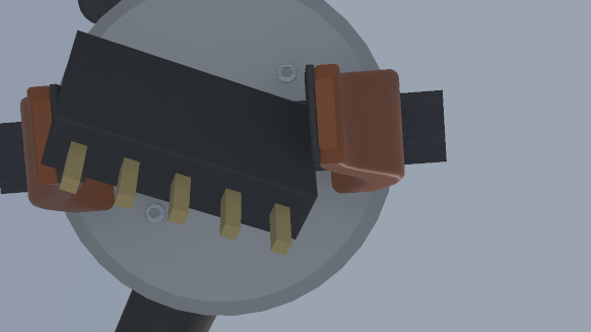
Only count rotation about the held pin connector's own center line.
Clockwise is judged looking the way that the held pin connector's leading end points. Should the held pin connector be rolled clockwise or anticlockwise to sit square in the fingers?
Clockwise
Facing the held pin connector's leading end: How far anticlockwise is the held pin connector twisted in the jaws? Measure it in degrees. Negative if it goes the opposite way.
-25
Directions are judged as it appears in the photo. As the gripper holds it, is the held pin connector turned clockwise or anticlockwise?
Clockwise
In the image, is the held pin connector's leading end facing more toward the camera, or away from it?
Toward
